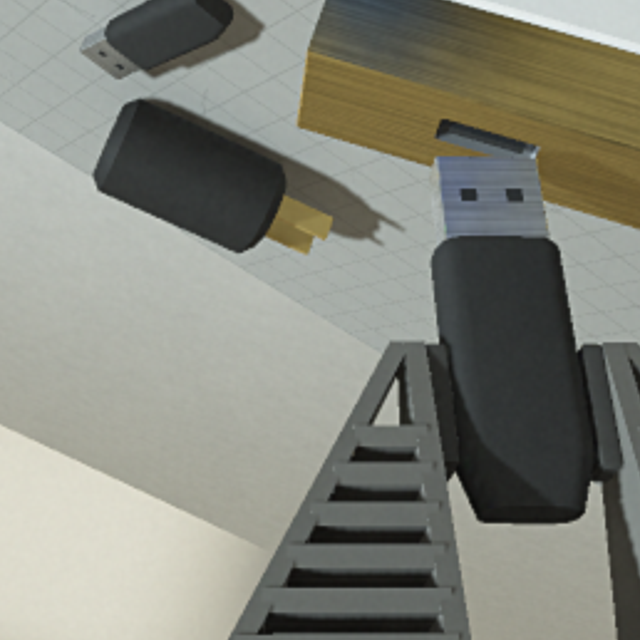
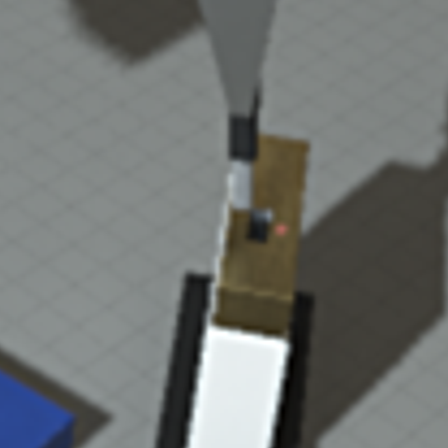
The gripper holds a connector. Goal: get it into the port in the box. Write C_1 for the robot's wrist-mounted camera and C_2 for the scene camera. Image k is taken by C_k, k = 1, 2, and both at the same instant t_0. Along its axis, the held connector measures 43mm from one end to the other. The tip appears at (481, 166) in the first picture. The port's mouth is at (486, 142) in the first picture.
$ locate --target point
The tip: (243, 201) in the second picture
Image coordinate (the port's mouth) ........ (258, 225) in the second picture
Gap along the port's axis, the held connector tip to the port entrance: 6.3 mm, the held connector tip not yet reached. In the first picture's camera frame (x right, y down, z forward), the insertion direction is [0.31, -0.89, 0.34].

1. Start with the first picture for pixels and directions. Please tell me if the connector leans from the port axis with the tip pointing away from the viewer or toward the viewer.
Away
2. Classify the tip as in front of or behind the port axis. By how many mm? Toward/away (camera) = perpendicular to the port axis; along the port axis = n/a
5 mm in front
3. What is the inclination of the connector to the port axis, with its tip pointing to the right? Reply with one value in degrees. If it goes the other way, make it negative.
-19
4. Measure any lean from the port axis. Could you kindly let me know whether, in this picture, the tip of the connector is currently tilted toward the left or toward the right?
The tip is tilted toward the left.
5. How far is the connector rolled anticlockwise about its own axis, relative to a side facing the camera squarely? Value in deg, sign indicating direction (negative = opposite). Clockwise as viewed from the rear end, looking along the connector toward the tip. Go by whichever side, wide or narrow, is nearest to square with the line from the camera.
-17
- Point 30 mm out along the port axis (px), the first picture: (424, 357)
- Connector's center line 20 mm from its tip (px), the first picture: (502, 312)
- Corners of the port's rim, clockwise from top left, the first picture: (441, 117), (541, 146), (529, 166), (433, 138)
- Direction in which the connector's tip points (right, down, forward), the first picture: [-0.01, -0.87, 0.48]
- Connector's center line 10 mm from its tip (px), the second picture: (243, 161)
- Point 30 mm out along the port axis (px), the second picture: (276, 124)
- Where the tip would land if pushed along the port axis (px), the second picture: (239, 222)
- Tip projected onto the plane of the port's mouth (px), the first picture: (494, 123)
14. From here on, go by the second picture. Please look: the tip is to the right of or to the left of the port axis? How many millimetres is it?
5 mm left
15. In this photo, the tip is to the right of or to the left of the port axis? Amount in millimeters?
5 mm left
